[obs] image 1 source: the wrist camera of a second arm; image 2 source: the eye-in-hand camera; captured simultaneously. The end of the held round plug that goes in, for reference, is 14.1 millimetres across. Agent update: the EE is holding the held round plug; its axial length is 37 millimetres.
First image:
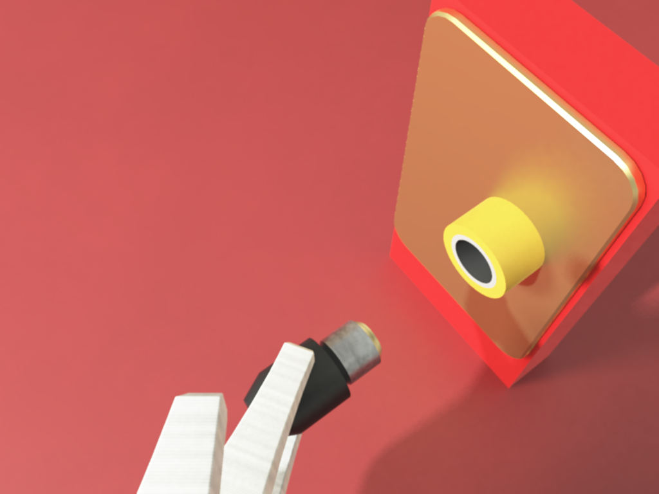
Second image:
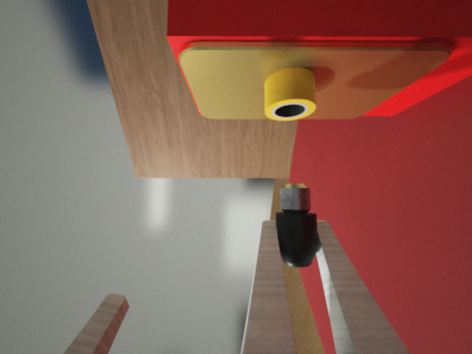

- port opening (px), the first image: [473, 261]
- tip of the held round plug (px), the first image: [370, 337]
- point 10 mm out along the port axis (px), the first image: [446, 280]
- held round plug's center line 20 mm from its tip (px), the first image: [310, 380]
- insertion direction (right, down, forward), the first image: [0.80, -0.53, 0.29]
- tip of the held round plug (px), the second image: [294, 184]
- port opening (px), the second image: [289, 111]
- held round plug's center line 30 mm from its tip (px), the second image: [296, 247]
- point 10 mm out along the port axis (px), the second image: [290, 130]
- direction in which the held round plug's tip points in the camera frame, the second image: [0.00, -0.99, 0.10]
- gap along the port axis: 37.1 mm
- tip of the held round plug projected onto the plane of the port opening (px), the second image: [292, 111]
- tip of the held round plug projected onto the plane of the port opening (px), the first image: [472, 263]
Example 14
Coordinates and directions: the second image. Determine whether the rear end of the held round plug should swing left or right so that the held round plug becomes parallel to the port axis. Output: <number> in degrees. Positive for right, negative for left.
0
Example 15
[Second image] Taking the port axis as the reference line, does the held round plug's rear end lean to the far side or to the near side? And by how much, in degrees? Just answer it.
0°
